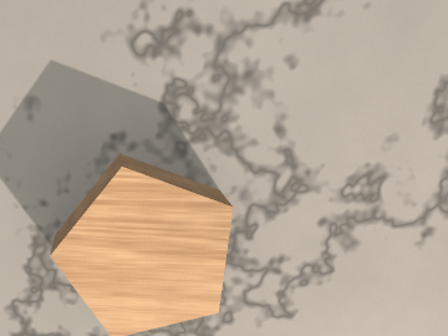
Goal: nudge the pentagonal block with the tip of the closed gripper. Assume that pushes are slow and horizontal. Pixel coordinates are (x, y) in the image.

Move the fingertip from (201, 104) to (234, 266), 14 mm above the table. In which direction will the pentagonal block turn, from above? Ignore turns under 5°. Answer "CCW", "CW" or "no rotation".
CW
